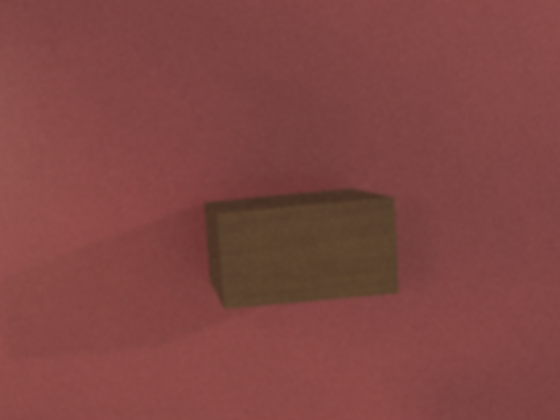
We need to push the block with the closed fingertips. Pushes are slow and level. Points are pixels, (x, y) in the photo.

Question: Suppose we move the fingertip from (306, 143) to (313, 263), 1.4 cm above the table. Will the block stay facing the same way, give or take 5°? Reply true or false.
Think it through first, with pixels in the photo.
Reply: In the photo, it goes mostly down.
The center of mass is at (292, 243). Projected to the push's height, it's at (287, 240).
The push's line passes right of the center of mass.
Pushing down, right of the center of mass, turns it clockwise.
Answer: false
